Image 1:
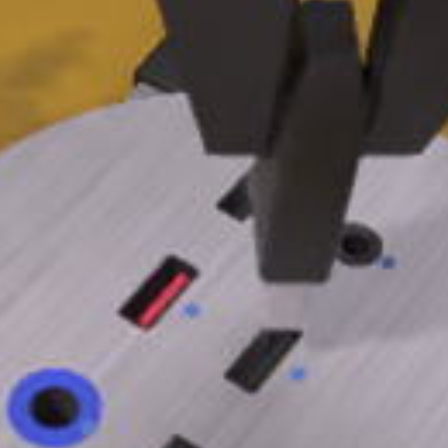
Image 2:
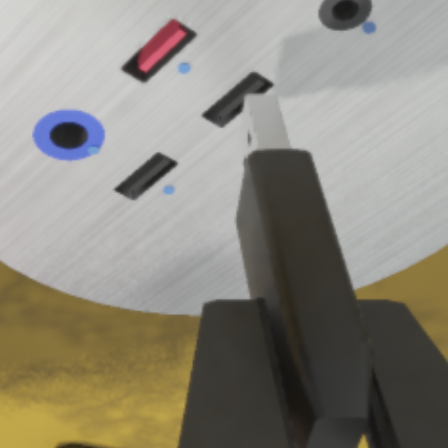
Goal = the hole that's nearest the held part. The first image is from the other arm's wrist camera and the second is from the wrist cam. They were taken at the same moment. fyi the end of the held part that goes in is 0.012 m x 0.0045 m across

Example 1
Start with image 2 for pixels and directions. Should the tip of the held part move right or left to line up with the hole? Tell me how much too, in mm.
left, 2.0 mm

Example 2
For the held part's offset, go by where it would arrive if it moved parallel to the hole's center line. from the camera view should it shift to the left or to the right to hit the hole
to the left

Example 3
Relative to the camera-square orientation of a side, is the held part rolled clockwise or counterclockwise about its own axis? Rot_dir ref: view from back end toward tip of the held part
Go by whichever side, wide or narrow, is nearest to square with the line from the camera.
clockwise

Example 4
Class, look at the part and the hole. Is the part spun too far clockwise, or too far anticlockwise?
anticlockwise

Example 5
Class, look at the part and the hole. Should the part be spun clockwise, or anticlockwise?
clockwise

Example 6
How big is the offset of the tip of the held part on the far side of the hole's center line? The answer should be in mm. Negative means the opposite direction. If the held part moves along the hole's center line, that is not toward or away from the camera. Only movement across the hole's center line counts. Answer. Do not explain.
-3.3

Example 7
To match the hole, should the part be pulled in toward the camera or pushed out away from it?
Pushed out

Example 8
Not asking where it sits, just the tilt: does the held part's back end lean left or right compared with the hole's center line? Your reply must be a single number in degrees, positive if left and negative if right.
0
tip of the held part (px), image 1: [276, 291]
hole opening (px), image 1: [263, 354]
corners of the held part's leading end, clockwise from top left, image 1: [255, 253], [290, 254], [298, 330], [262, 330]
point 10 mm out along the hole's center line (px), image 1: [272, 309]
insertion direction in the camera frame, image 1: [-0.04, 0.55, 0.83]
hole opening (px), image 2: [237, 100]
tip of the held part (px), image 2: [255, 122]
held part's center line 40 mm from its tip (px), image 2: [322, 392]
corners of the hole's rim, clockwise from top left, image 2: [199, 115], [253, 70], [275, 84], [221, 128]
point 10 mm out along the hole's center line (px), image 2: [247, 146]
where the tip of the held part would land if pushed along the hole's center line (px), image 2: [246, 83]
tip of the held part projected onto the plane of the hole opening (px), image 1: [269, 331]
